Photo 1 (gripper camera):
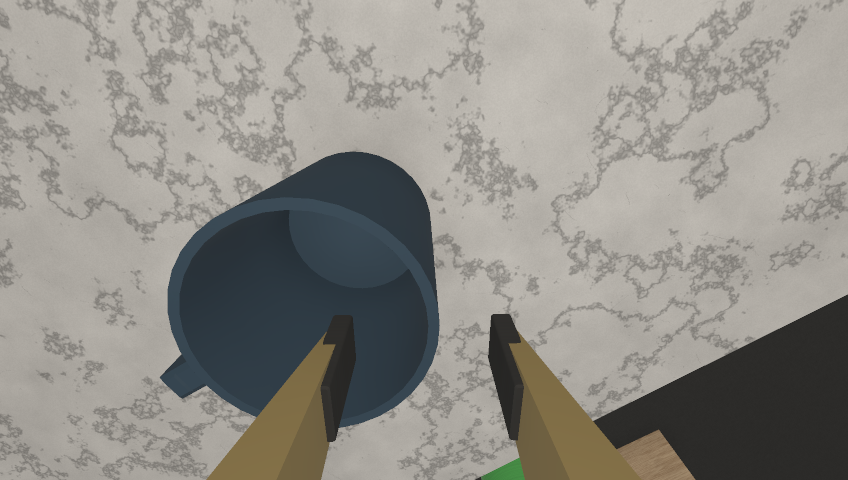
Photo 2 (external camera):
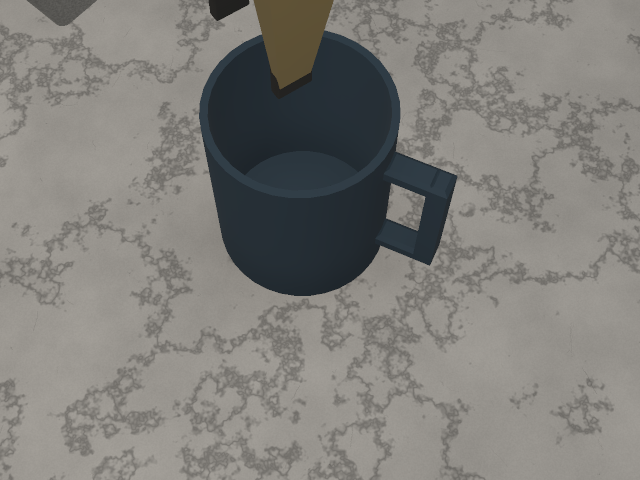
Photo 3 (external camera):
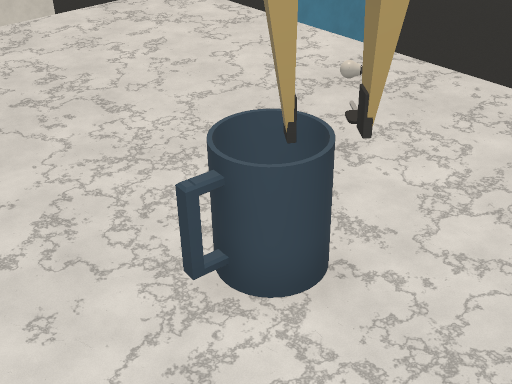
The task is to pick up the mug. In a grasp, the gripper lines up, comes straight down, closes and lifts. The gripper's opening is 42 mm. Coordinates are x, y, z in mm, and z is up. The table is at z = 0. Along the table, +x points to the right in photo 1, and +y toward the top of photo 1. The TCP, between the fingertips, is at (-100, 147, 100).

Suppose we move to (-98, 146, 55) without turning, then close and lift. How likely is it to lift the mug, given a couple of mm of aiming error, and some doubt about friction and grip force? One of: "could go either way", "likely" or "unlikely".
likely

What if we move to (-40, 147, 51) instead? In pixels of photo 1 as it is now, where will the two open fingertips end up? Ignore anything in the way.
(511, 270) and (606, 269)

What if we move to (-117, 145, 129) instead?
(265, 418) and (441, 417)
